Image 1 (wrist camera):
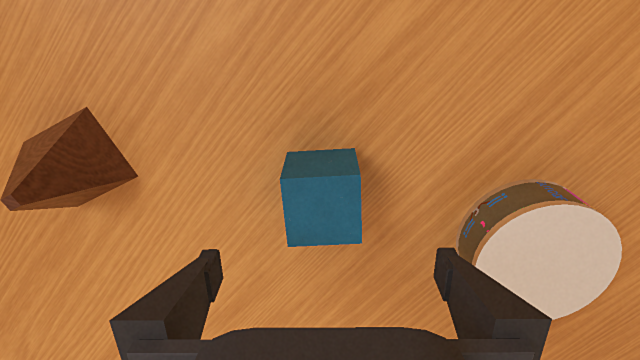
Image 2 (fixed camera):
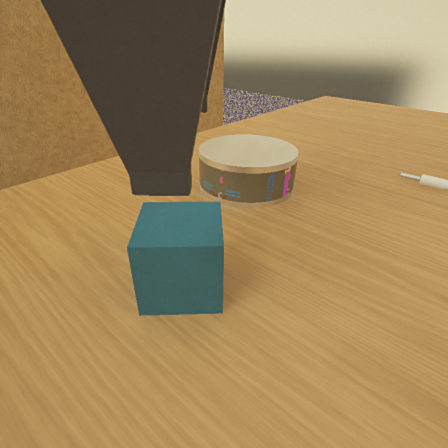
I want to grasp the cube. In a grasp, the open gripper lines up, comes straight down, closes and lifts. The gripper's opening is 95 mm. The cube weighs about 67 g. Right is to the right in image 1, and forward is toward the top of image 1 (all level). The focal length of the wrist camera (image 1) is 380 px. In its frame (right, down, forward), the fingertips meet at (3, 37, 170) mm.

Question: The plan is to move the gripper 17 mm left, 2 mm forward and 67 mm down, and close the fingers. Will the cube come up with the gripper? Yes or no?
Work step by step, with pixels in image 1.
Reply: Open fingertips: (221, 194) and (377, 193)
Their height above the table: 15 mm
Way in: clear.
The fingers overlap it by 27 mm from their tips.
Width at the pads: 41 mm
Once gripped, the pads press on it head-on.
Weight: about 67 g
Center of mass: (322, 195), 2 mm horizontally from the middle of where it's gripped
The pads can hold that.
Answer: Yes
